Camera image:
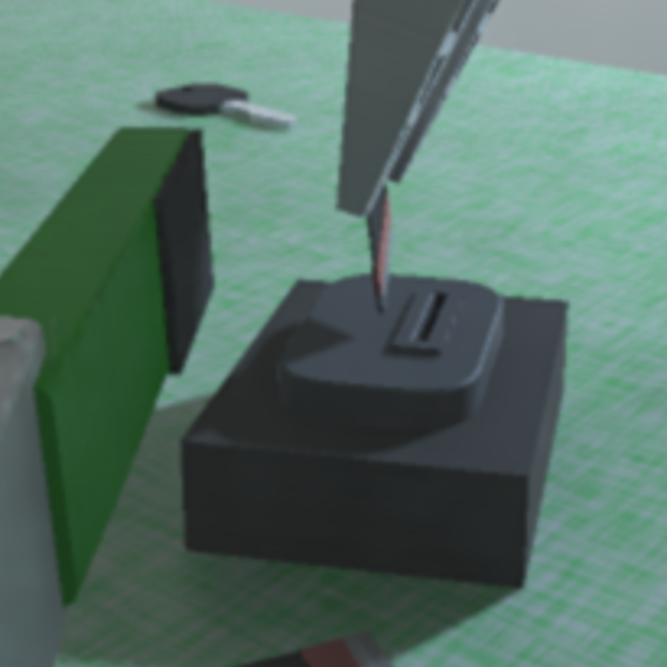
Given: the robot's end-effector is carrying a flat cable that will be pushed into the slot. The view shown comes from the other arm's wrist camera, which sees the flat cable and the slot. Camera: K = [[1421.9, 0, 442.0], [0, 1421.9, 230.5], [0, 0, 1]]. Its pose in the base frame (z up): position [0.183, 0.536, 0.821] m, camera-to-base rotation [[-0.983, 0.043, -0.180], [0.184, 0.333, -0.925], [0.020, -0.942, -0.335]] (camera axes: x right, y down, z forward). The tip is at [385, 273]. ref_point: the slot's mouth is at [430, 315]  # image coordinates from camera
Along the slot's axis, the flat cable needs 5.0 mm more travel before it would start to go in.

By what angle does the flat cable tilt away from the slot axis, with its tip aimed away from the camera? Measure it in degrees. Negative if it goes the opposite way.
21.5

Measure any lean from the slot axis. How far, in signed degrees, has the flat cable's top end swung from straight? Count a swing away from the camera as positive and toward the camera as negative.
-21.5°

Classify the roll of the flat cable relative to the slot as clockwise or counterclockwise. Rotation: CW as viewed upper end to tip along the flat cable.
Counterclockwise

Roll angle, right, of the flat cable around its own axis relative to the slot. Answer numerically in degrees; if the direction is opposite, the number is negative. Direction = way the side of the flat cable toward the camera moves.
5.9

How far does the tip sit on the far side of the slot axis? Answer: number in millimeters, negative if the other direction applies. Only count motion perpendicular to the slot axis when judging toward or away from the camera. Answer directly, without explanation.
5.7

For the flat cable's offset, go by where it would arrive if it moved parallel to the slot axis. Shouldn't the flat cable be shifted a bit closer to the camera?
Yes

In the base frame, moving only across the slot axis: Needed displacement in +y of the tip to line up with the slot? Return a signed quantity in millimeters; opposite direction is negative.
6.8

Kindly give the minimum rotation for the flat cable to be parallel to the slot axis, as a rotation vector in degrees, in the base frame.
[20, -9, 0]

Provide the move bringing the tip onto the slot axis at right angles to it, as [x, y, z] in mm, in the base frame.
[-6.4, 6.8, 0.0]

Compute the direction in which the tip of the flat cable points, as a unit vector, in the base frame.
[-0.15, -0.35, -0.93]

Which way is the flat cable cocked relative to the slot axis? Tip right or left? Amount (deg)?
5.2° right

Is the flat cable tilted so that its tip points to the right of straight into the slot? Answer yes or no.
yes
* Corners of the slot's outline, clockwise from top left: [434, 292], [447, 293], [426, 340], [412, 339]
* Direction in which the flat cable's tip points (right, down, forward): [0.07, 0.75, 0.66]
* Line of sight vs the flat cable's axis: 47.5°
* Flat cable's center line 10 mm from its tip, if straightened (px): [386, 216]
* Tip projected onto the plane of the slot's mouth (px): [385, 301]
